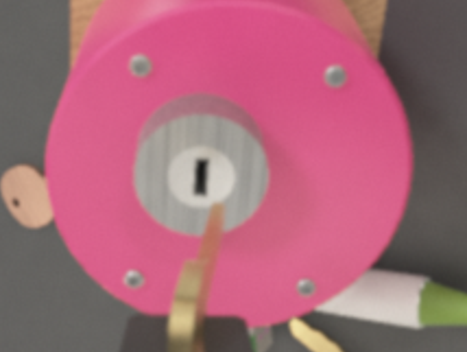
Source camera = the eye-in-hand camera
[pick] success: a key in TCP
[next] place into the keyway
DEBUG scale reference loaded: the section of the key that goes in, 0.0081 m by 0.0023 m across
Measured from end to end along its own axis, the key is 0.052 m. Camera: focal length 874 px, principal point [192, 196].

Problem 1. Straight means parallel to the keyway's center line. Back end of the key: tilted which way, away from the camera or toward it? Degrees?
Toward the camera, 4°
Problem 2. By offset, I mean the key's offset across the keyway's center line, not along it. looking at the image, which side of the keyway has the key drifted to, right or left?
right
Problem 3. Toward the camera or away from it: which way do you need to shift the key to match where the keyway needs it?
Toward
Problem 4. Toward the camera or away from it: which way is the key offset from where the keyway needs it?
Away
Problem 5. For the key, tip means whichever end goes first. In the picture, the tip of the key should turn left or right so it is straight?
left
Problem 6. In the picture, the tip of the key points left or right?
right
